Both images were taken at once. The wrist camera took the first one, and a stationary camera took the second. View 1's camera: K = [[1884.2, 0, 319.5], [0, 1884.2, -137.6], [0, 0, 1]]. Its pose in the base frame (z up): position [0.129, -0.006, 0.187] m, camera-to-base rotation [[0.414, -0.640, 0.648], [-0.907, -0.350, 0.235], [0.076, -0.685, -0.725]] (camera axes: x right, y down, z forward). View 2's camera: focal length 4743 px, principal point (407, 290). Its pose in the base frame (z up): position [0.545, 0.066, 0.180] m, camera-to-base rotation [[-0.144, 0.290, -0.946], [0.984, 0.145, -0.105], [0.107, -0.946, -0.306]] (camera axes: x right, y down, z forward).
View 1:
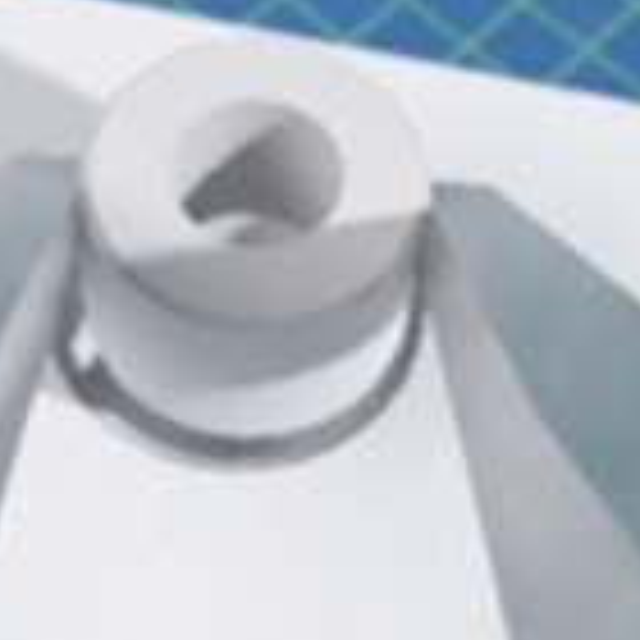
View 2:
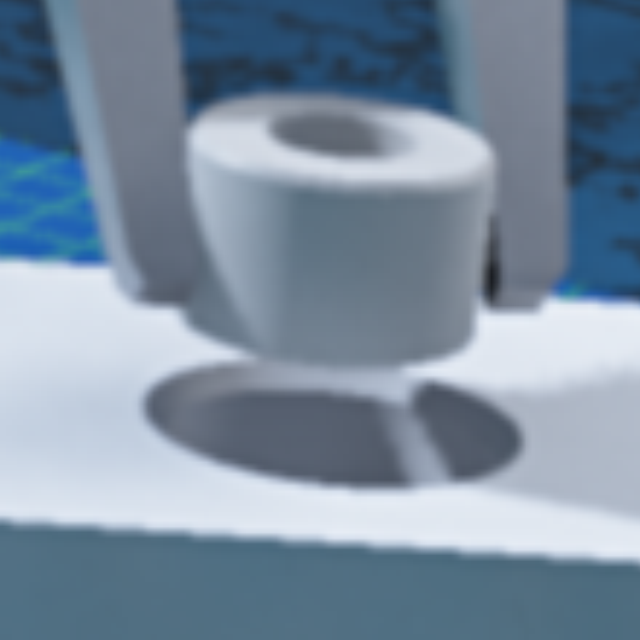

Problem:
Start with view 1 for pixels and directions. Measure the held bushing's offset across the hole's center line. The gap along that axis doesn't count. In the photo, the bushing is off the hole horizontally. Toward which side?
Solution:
The right side

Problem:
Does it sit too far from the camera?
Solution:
No.
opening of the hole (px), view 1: (235, 291)
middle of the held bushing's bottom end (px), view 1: (246, 284)
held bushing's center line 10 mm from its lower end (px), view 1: (253, 209)
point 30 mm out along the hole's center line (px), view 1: (255, 56)
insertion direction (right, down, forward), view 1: [-0.08, 0.68, 0.72]
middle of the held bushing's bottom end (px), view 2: (323, 317)
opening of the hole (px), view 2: (333, 421)
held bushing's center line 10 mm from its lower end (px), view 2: (336, 195)
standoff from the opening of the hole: 7.3 mm
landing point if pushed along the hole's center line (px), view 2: (313, 405)
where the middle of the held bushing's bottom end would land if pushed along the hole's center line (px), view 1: (242, 333)
